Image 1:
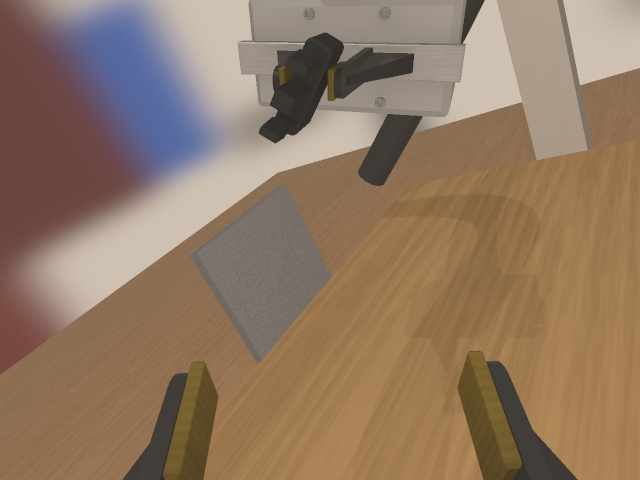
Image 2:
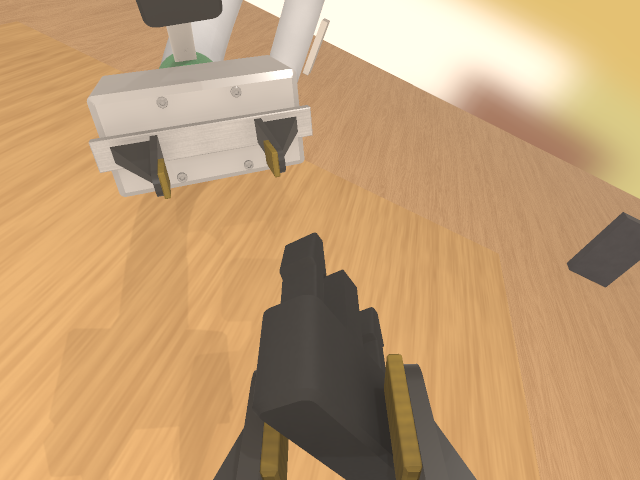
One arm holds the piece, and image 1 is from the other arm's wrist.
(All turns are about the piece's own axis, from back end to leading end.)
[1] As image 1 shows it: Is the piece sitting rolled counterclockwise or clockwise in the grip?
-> Clockwise
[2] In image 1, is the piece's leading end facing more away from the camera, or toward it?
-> Toward
